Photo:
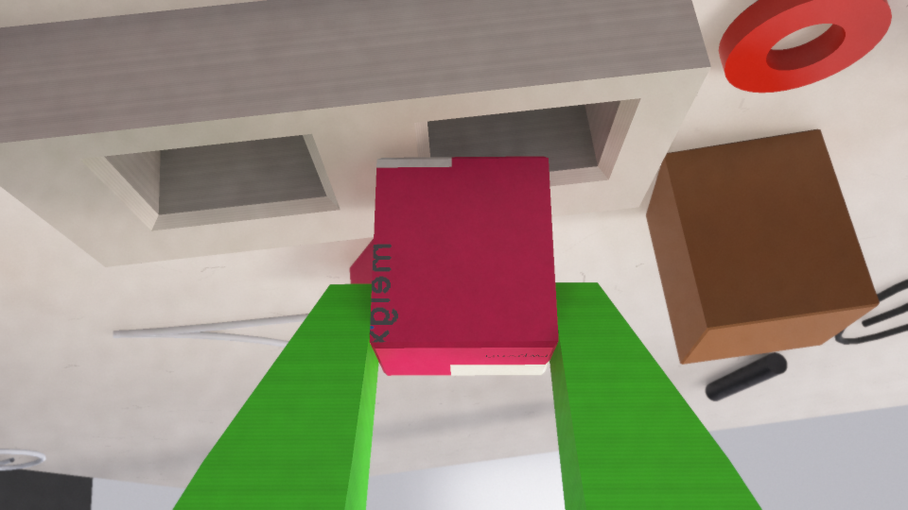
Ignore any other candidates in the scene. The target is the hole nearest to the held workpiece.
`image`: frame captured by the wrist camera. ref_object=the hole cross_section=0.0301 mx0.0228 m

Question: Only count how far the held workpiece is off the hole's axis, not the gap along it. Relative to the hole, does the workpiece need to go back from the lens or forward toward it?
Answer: Forward toward the lens, 3 mm.
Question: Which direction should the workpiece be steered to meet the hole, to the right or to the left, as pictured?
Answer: It should be steered to the right.
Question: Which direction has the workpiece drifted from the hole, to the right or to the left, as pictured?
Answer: It has drifted to the left.
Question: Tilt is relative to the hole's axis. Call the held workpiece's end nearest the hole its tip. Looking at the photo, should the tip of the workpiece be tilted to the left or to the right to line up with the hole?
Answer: To the left.
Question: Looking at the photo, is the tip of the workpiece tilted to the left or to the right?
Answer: To the right.
